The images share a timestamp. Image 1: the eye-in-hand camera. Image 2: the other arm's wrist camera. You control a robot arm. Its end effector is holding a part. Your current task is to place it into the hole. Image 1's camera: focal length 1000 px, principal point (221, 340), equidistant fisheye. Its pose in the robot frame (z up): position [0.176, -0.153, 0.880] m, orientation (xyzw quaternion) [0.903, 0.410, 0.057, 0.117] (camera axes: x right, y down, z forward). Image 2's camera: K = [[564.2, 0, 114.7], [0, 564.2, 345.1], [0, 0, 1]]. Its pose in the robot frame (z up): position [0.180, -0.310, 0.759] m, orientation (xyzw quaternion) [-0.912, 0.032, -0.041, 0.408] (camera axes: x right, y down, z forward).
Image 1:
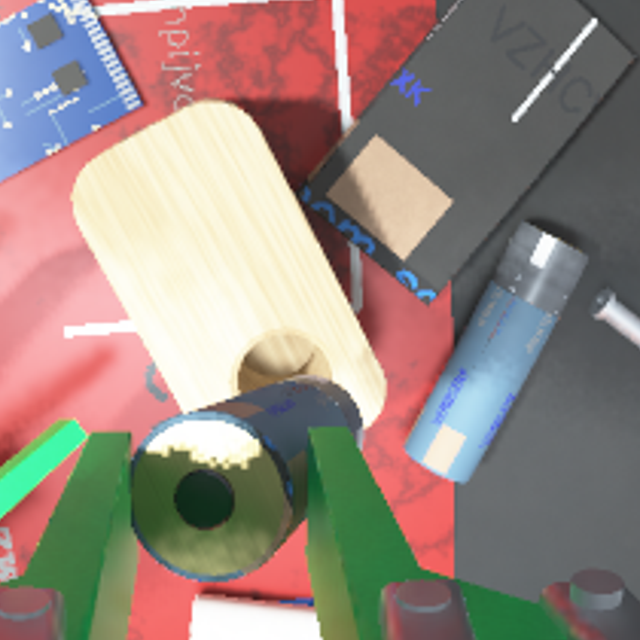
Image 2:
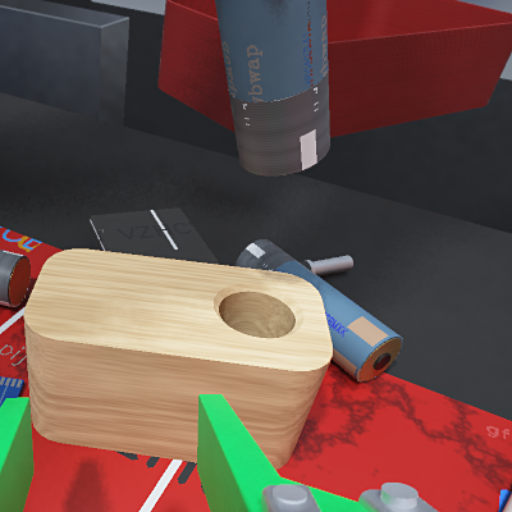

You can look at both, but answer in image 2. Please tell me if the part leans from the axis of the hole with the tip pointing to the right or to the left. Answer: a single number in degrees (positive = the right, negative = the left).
16.8

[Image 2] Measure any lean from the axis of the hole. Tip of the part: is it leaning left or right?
Right.

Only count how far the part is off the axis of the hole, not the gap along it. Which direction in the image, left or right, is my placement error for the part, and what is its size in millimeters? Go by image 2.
Left, 4.0 mm

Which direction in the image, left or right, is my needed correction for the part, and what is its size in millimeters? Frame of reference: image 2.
Right, 4.0 mm

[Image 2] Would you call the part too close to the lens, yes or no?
No

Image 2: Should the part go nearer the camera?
Yes

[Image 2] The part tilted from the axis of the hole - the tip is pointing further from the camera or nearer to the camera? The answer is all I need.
further

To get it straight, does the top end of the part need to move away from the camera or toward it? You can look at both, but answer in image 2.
Away

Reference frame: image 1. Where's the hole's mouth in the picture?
(285, 382)

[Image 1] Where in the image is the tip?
(308, 430)

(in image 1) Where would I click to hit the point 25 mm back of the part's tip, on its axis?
(281, 448)

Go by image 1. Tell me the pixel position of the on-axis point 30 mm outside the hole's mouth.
(295, 426)

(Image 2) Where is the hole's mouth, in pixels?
(258, 309)

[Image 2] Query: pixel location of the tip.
(283, 152)

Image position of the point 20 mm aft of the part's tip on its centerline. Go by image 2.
(276, 69)

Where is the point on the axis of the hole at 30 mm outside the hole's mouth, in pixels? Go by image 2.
(283, 215)

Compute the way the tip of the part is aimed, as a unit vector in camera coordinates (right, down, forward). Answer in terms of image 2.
[0.29, 0.66, 0.70]

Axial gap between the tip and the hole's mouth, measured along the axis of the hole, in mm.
44.9 mm

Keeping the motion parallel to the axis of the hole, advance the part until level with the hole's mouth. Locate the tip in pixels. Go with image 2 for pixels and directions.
(245, 301)

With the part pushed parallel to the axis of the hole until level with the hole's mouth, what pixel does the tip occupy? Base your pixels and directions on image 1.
(290, 363)
